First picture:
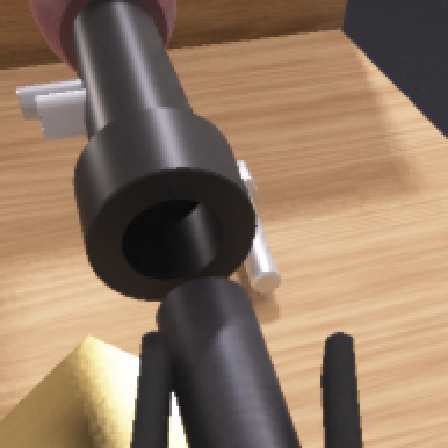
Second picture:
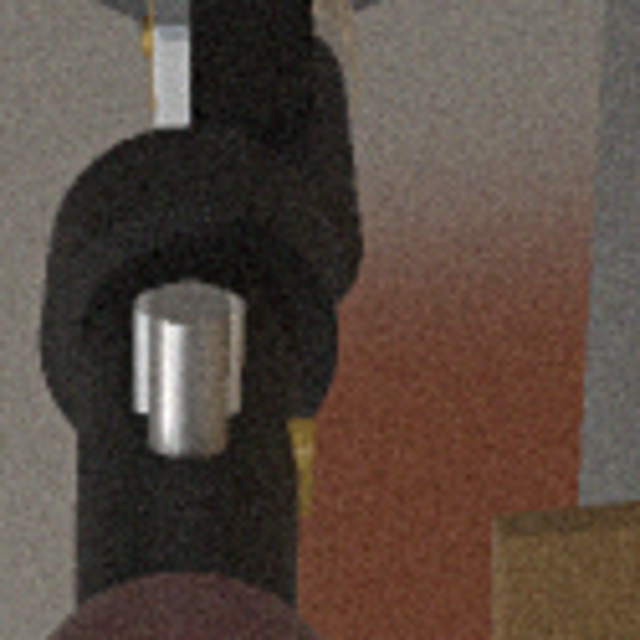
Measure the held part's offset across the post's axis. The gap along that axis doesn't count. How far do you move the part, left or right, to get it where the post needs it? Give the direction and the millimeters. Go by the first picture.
1.4 mm right
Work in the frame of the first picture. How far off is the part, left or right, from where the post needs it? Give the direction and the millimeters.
1.4 mm left
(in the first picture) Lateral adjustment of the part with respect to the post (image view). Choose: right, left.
Right
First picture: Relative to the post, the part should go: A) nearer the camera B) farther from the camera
B
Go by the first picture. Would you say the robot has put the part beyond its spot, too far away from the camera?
No
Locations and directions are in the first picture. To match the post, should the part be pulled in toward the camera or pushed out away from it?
Pushed out
